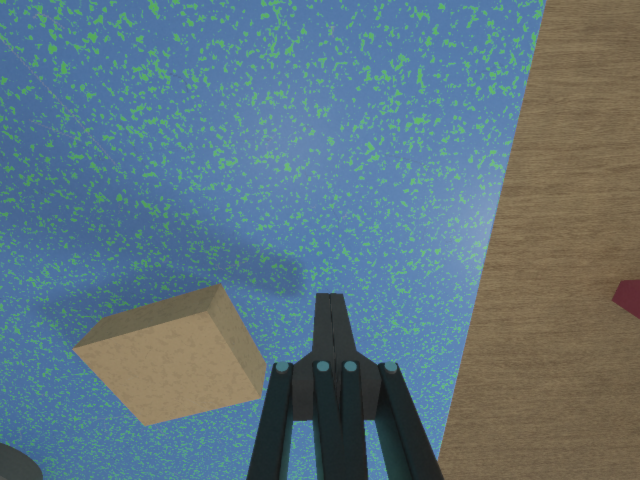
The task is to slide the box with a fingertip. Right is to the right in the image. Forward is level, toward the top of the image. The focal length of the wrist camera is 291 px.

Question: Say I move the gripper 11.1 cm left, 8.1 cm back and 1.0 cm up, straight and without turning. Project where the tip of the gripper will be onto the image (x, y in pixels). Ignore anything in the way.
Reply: [151, 426]

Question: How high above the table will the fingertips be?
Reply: 2.8 cm

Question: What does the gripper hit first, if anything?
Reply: The box
